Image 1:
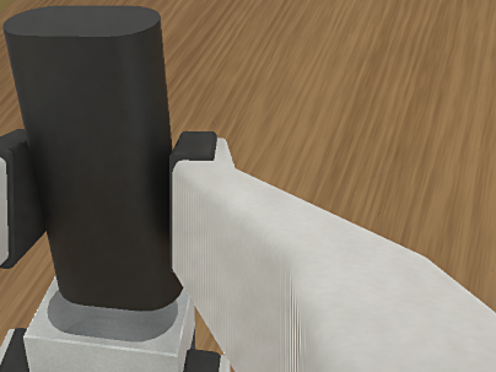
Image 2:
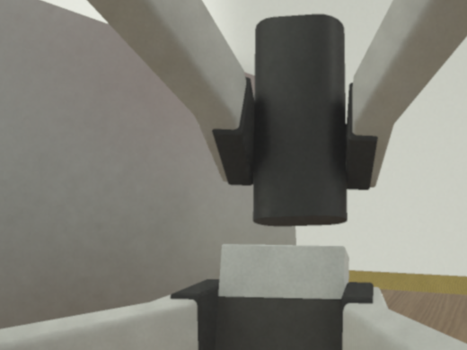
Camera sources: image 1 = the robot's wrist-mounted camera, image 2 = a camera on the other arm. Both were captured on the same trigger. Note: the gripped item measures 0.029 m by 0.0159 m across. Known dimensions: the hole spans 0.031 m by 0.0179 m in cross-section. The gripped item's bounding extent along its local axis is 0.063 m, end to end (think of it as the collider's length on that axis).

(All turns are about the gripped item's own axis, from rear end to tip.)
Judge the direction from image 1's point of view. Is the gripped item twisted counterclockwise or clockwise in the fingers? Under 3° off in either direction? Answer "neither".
clockwise

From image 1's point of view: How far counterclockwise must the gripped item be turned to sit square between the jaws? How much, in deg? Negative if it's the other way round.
7.4

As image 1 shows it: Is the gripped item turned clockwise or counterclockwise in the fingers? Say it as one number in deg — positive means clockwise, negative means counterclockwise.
7.4

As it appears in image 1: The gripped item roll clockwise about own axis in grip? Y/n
yes
